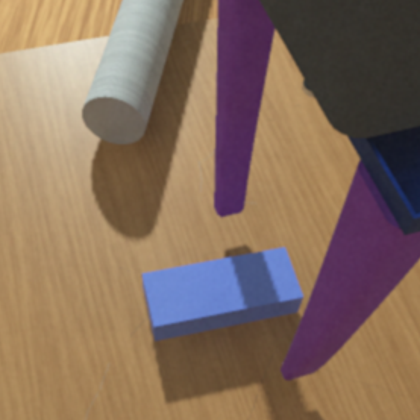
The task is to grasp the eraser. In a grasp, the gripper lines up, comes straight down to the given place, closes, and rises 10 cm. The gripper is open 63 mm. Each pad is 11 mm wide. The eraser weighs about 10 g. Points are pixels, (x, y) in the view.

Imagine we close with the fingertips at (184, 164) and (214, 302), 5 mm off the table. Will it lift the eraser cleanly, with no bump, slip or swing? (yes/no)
no
